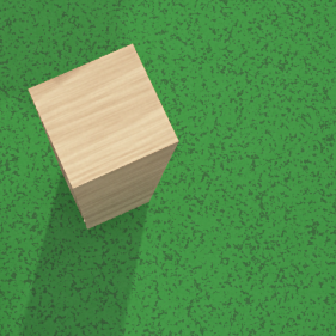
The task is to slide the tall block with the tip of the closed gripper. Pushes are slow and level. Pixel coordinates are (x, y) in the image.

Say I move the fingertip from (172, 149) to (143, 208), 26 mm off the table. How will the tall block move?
It slides, and turns clockwise by about 35° (seen from above).
